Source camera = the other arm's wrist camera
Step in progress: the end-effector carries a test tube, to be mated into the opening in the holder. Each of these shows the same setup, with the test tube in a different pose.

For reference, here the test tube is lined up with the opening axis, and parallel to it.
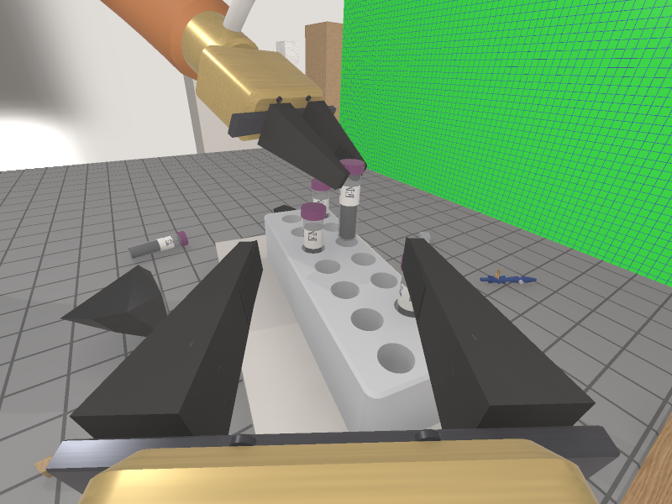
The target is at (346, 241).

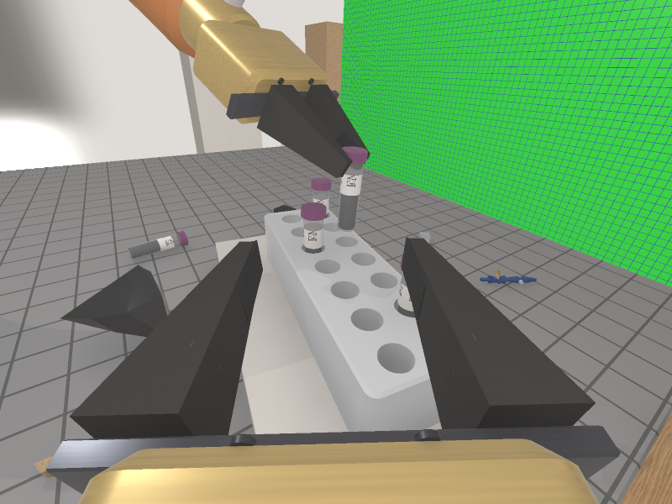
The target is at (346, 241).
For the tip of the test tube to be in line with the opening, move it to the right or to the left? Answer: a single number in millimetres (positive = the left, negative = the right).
-1.0

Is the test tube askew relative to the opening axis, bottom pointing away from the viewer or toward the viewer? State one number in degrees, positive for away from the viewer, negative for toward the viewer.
2

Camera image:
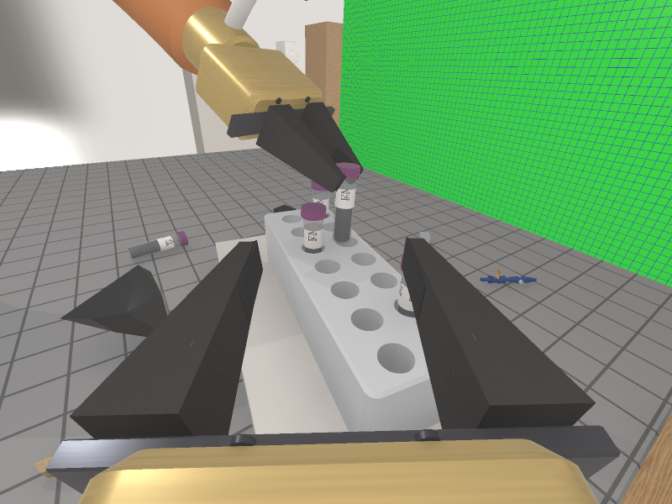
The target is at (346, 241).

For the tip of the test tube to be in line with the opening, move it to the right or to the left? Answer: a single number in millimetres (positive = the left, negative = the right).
-4.6

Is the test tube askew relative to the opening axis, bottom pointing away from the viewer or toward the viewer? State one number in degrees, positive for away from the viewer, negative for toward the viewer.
-2

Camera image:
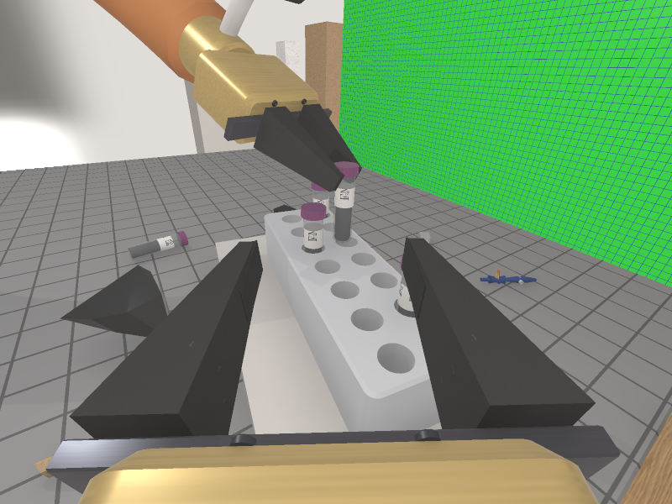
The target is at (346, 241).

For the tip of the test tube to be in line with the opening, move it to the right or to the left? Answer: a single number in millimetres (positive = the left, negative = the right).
-4.2

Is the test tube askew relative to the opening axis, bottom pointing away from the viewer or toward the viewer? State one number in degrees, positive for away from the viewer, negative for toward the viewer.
0

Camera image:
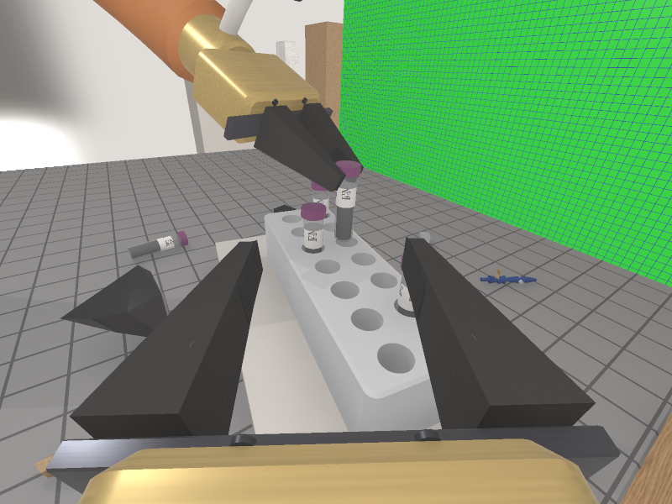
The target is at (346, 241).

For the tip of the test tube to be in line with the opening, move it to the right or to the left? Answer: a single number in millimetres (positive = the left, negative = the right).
-3.2

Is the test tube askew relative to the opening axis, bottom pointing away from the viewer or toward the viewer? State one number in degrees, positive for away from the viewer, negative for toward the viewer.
2

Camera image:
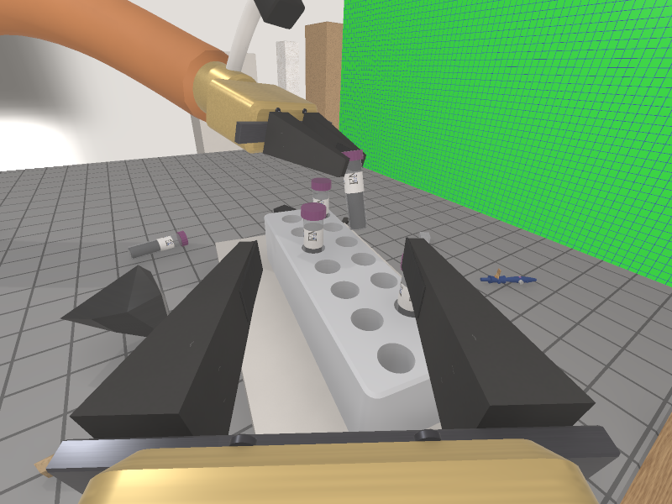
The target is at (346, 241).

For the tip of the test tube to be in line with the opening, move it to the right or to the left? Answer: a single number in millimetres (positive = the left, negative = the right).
9.4

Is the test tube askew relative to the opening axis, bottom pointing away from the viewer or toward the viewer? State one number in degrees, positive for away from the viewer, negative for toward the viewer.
-11

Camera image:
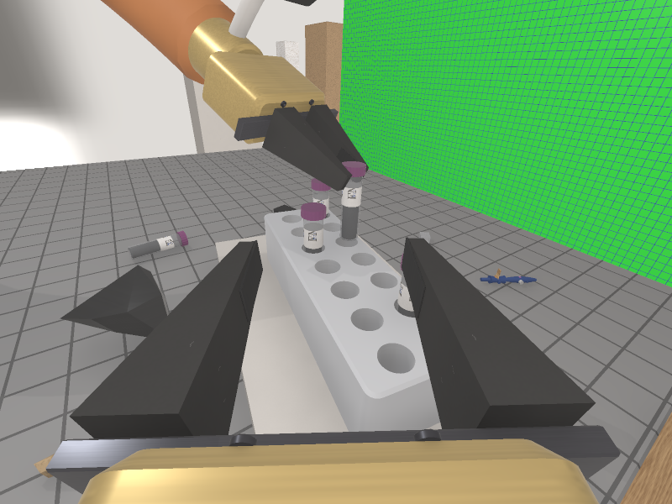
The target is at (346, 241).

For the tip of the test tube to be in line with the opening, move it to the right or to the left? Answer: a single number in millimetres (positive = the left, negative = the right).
1.6

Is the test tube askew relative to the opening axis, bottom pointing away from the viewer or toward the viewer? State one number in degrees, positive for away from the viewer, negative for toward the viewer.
0

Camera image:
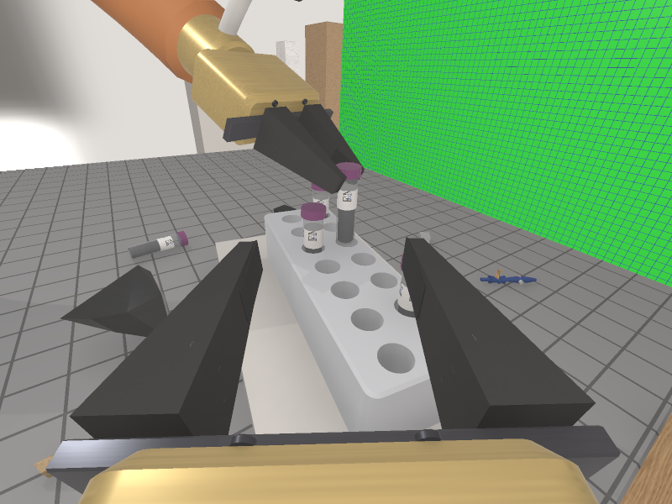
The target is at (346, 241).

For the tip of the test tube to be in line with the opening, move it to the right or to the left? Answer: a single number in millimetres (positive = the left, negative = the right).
-1.3

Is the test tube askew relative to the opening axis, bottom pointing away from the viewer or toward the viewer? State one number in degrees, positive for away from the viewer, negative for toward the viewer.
2
